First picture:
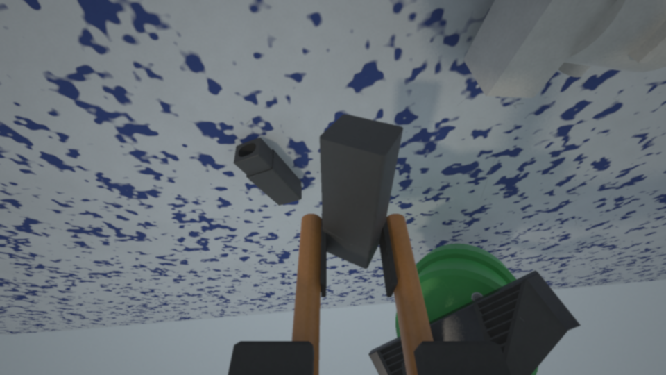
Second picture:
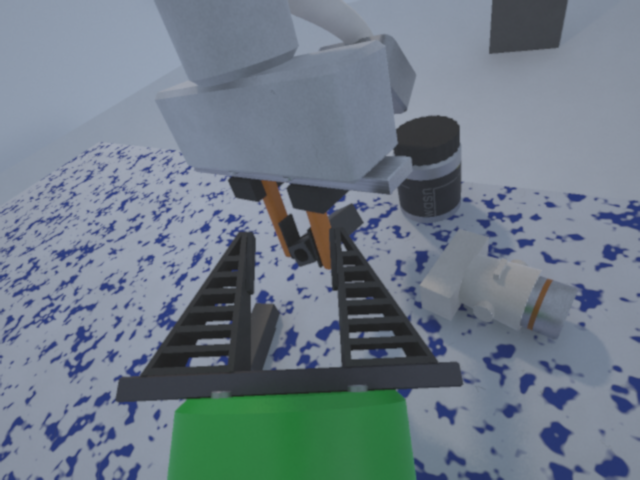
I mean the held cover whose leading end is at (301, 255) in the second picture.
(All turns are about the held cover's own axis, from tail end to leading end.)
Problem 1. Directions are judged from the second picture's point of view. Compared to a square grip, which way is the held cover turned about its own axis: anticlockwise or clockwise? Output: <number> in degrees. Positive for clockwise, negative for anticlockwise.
-28
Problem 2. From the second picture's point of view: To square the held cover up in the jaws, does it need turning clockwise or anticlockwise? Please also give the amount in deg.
Clockwise, 28°
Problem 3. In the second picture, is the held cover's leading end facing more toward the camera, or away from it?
Toward
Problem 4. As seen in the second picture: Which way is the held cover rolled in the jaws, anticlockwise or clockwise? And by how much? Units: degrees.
Anticlockwise, 28°
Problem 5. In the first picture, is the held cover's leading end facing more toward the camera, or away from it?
Away
